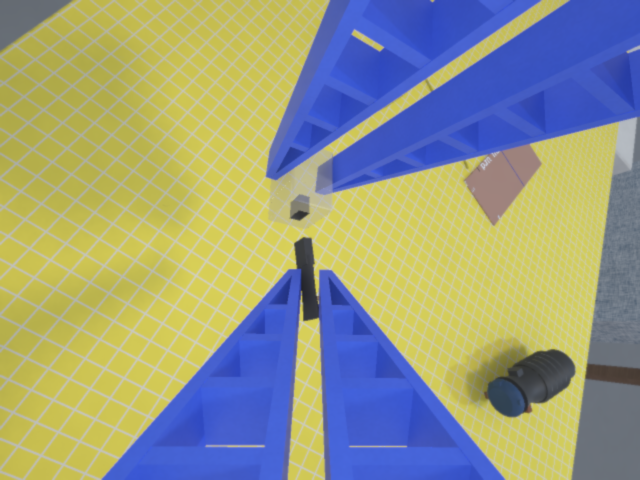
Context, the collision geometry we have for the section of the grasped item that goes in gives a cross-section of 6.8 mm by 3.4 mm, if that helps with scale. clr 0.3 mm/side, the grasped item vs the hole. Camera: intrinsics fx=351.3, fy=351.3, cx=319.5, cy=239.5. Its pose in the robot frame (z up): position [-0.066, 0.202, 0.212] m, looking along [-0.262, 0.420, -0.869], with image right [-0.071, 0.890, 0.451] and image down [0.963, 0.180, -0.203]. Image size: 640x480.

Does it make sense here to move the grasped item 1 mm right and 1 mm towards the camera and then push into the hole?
Not yet. That move goes the wrong way. Swing the grasped item's rear end 8° left and 4° towards the camera, pivoting on its leading end. Move the grasped item 1 mm left and 1 mm towards the camera. Then guide it straight in.
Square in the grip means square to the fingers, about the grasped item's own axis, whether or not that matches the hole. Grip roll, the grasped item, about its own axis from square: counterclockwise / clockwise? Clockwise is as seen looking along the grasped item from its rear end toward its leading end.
clockwise
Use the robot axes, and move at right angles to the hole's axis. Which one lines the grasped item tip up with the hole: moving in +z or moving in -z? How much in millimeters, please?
0 mm
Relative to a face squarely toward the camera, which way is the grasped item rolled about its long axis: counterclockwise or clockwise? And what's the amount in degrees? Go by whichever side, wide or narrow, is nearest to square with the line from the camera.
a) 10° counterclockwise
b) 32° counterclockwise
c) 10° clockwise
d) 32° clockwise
d
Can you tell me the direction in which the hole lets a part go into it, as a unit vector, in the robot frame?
[-0.99, 0.00, -0.12]
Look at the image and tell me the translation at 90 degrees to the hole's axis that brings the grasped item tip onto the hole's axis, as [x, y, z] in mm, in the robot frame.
[0.0, -1.7, 0.2]
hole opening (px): [299, 215]
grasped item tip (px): [302, 240]
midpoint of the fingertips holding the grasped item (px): [309, 284]
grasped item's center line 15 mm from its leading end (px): [307, 282]
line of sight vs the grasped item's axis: 73°
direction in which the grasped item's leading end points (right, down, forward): [-0.12, -0.95, 0.29]
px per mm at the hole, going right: 2.8
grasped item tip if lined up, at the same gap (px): [298, 239]
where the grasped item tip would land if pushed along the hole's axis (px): [303, 217]
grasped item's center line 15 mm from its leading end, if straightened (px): [301, 281]
